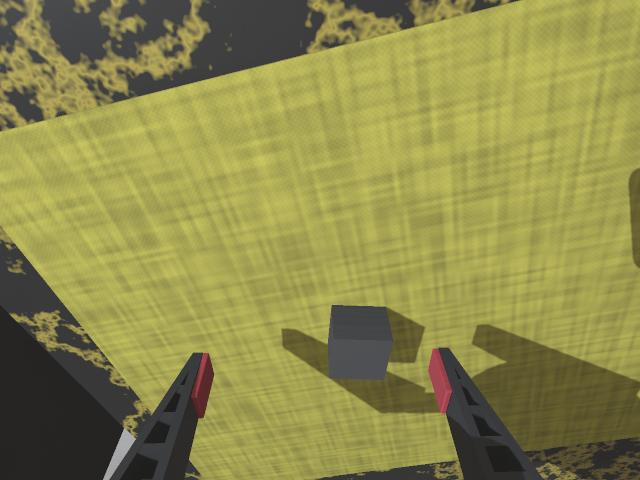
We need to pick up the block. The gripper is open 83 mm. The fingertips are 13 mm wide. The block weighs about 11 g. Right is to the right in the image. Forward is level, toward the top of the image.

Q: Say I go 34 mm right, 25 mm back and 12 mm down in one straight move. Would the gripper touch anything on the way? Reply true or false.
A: false
